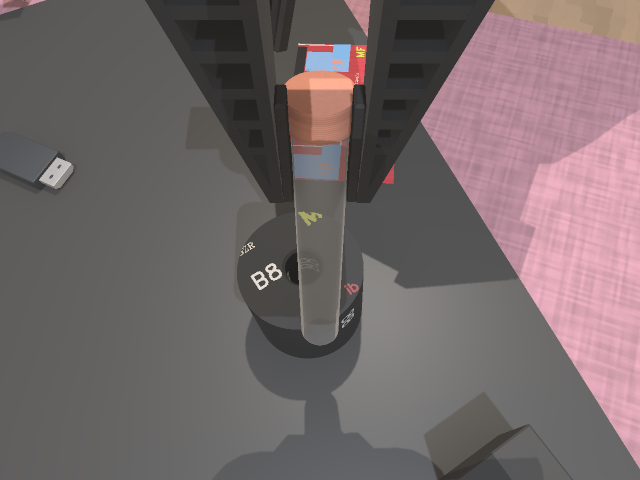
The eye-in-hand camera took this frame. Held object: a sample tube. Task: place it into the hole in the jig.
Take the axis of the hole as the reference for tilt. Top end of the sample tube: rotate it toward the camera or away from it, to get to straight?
Toward
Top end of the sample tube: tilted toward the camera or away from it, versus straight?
Away
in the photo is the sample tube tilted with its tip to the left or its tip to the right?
left
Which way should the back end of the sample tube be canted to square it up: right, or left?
It should be canted left.
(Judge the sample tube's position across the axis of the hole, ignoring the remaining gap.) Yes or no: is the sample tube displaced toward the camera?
Yes
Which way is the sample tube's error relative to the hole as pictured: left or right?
Right
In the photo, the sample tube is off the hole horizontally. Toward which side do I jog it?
The left side
